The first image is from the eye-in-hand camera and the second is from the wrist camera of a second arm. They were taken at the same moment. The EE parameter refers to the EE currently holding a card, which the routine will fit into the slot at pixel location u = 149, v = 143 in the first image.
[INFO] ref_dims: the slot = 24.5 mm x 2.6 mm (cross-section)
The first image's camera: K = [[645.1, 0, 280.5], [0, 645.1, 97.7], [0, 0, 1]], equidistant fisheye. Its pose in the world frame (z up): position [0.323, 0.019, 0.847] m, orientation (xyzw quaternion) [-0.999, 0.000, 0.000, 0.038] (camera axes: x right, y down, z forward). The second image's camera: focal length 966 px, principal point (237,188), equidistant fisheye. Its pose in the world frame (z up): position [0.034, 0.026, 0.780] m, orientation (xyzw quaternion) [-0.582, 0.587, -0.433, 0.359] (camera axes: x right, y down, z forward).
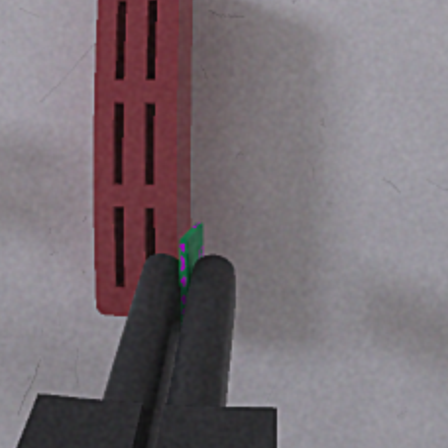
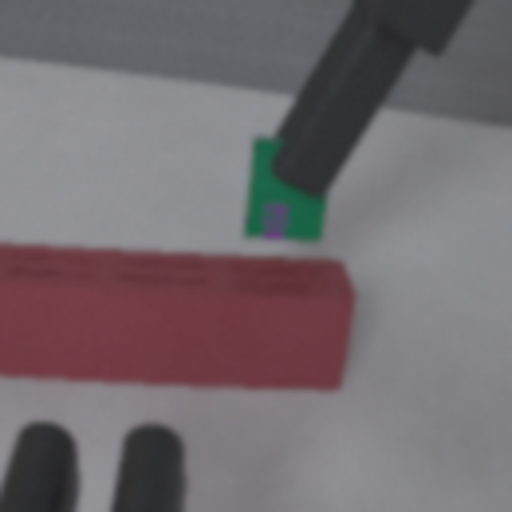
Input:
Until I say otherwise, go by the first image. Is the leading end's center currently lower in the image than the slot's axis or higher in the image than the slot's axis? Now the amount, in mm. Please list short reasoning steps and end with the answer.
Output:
Leading end at (200,263), slot at (149,143)
Gap along the axis ≈ 2.5 mm
Pushed straight in, it lands at (201,261)
Its miss has a component of 117.1 px down in the image
Scale that way ≈ 3.34 px/mm
Offset = 117.1 / 3.34 = 35.1 mm
Answer: Lower, 35.1 mm
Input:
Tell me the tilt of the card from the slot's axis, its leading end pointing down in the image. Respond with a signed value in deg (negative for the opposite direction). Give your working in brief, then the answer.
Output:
Leading end at (200,263)
30 mm back along its center line: (185,285)
If it were straight, that would be at (185,284)
The difference has a component of 1.8 px down in the image
At about 3.88 px/mm, that's 1.8 / 3.88 = 0.5 mm
Its tail end leans asin(0.5 / 30) = 1° that way, so its leading end points up in the image
Answer: -1
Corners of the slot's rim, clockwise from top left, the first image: (146,103), (154,103), (154,185), (145,184)
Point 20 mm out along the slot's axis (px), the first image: (135,143)
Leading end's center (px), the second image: (282,239)
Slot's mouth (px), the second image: (166,263)
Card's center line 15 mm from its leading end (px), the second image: (288,193)
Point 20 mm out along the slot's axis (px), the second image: (169,199)
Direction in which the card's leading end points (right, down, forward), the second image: [-0.10, 0.93, 0.36]
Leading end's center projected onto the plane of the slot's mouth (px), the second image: (281,246)
